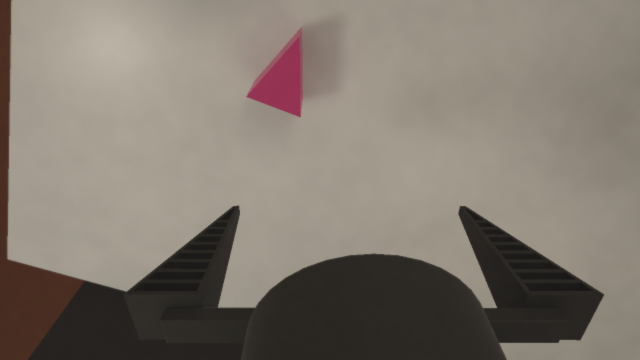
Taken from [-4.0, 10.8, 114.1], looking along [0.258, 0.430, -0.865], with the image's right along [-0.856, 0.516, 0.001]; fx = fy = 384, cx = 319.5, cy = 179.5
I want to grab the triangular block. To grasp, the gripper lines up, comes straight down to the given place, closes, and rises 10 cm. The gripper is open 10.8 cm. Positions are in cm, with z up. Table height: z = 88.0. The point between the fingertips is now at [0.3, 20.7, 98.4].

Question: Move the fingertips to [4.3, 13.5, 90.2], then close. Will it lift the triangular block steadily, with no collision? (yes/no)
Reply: yes

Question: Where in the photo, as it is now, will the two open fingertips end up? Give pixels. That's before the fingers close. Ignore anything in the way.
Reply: [141, 79] and [314, 79]

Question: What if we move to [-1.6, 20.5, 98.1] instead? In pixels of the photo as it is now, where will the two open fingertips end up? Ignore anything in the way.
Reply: [268, 185] and [491, 185]

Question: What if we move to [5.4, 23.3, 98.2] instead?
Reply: [194, 278] and [386, 278]
